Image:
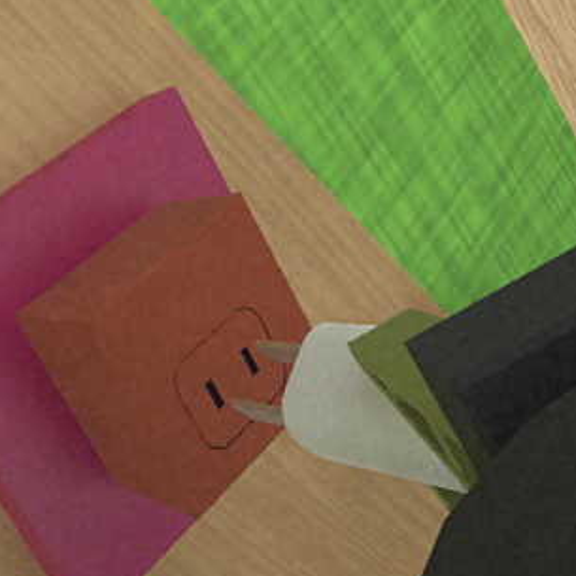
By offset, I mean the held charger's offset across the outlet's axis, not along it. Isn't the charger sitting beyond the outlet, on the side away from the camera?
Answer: No
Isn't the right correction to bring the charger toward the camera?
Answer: No
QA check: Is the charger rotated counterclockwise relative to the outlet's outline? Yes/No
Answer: Yes
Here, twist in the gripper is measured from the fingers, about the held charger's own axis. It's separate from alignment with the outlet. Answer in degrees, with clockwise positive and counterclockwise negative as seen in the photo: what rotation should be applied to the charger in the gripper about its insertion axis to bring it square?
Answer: +22°
